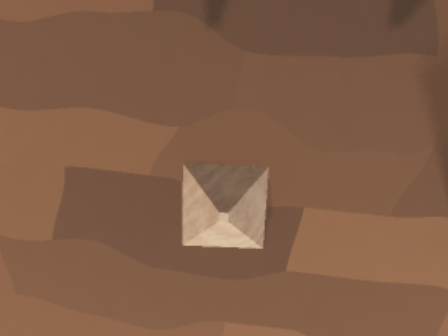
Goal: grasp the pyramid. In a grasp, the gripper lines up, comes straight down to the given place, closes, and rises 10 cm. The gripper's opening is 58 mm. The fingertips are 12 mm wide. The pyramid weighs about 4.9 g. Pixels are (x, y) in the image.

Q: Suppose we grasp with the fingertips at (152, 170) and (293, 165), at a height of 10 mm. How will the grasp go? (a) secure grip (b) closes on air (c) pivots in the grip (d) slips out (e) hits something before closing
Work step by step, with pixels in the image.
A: Way in: clear.
Between the pads: nothing. They close 3 mm short of it.
Answer: b
